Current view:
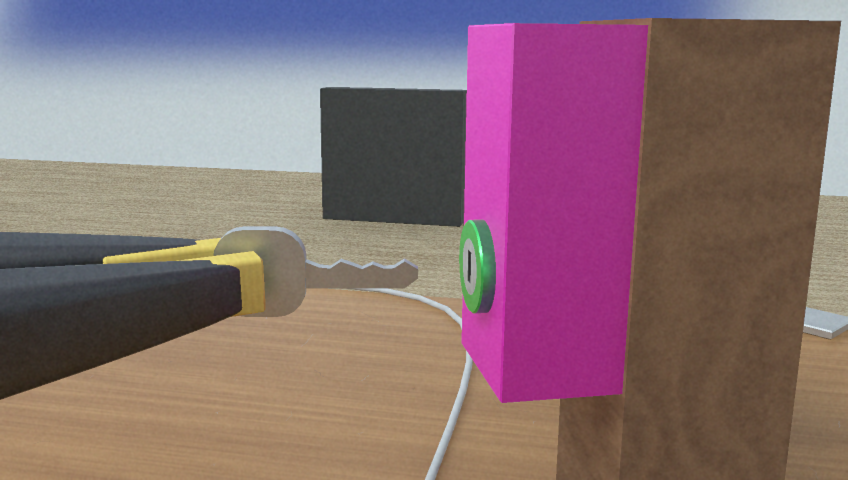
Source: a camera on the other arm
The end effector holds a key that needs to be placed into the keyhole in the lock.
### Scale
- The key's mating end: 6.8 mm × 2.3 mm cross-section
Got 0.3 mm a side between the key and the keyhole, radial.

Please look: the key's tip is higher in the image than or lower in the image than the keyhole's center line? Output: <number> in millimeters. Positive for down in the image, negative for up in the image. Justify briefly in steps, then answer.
Leading end at (418, 272), keyhole at (469, 266)
Gap along the axis ≈ 12.5 mm
Pushed straight in, it lands at (473, 269)
Its miss has a component of 3.4 px down in the image
Scale that way ≈ 4.46 px/mm
Offset = 3.4 / 4.46 = 0.8 mm
Answer: 0.8
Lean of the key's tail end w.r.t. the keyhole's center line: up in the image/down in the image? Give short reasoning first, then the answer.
Leading end at (418, 272)
30 mm back along its center line: (280, 272)
If it were straight, that would be at (279, 278)
The difference has a component of 6.5 px up in the image
At about 4.64 px/mm, that's 6.5 / 4.64 = 1.4 mm
Its tail end leans asin(1.4 / 30) = 3° that way, so its leading end points down in the image
Answer: Up
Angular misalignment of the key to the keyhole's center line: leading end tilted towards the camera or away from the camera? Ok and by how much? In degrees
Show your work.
If it were straight, the key would be seen about 80° from end-on
It's seen about 89° from end-on
Its tail end leans 89 - 80 = 9° away from the camera, so its leading end points towards the camera
Answer: Towards, 9 degrees
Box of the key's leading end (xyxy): [417, 266, 418, 278]
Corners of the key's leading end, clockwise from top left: (418, 266), (418, 269), (418, 278), (417, 275)
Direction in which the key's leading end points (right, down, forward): [1.00, 0.00, 0.03]
